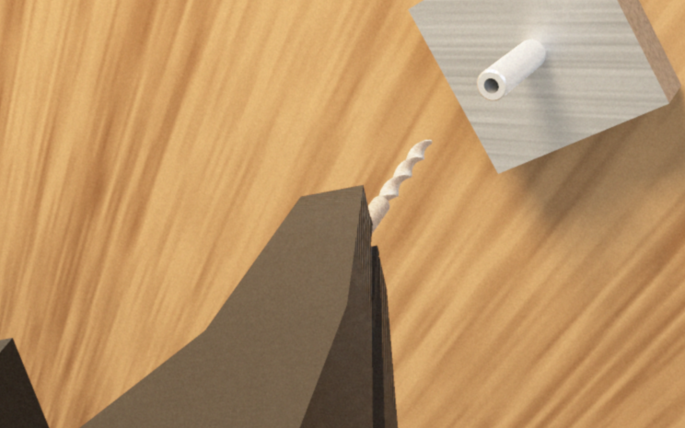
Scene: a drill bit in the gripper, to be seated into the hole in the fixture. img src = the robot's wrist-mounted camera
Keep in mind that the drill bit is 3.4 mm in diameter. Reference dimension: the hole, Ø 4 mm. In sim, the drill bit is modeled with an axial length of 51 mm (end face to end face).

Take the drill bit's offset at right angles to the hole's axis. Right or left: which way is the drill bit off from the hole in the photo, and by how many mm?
Right, 1.6 mm

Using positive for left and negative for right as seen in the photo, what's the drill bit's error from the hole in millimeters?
-1.6 mm

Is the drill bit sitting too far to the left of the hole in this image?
No

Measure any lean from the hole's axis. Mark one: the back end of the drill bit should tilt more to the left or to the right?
left
